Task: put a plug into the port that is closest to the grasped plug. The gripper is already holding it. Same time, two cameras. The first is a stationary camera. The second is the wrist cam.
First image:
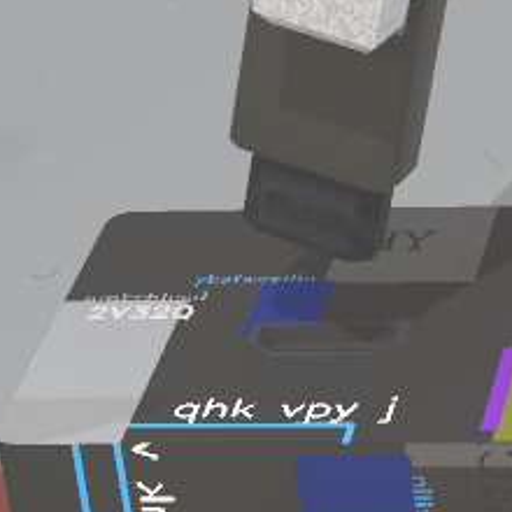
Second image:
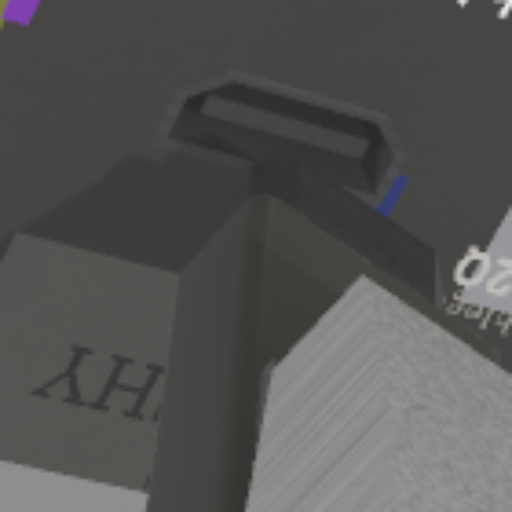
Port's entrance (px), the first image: [326, 338]
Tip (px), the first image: [308, 238]
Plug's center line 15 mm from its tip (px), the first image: [331, 101]
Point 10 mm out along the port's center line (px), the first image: [314, 249]
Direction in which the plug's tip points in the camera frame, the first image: [-0.15, 0.90, 0.41]
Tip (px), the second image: [344, 228]
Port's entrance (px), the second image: [288, 134]
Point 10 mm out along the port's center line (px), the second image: [325, 227]
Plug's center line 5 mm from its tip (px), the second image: [341, 274]
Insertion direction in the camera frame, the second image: [-0.25, -0.51, 0.82]
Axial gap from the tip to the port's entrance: 12 mm
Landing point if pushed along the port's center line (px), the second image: [299, 115]
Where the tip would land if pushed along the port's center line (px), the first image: [323, 345]
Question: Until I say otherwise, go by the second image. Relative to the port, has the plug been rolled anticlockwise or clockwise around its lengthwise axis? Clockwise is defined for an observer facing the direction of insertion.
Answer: Clockwise
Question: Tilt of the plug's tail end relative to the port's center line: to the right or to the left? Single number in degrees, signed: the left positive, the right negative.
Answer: 13
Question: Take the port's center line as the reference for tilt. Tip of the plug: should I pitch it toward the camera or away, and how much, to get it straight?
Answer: Toward, 8°
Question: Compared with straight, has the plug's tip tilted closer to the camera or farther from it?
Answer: Farther from the camera.
